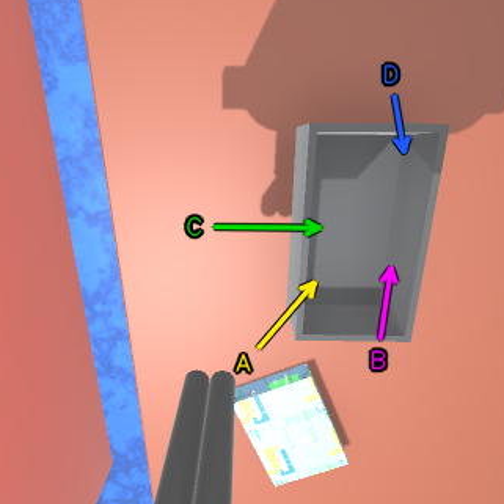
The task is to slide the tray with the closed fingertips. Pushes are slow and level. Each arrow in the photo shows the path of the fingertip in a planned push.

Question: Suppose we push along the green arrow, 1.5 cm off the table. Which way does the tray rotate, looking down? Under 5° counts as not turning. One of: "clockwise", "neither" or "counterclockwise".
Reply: neither
